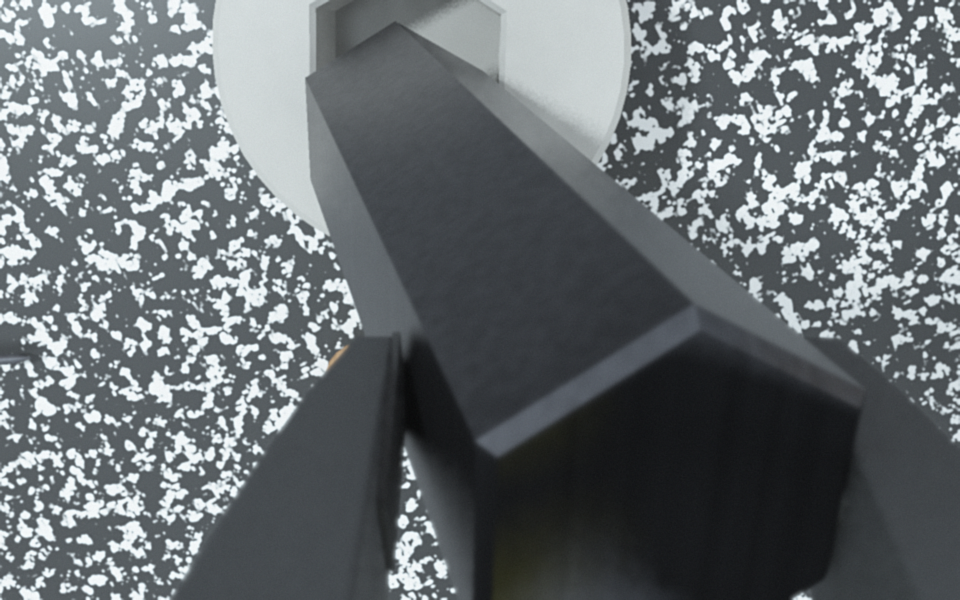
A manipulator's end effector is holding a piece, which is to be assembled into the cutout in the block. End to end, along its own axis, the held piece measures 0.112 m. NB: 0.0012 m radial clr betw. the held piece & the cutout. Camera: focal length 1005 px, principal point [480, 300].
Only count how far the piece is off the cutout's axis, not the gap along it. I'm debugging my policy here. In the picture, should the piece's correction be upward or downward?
Upward

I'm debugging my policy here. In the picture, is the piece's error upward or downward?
Downward

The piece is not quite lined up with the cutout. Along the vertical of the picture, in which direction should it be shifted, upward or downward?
Upward

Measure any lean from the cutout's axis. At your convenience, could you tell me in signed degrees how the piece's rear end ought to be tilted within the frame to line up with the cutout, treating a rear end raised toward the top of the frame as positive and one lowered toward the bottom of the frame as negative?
+10.1°

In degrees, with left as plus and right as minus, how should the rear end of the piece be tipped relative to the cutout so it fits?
+15.4°

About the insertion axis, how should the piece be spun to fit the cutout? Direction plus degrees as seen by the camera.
CW 2.0°

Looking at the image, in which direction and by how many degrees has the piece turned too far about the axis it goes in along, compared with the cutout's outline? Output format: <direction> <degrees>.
counterclockwise 2.0

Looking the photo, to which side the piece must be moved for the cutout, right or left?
Right
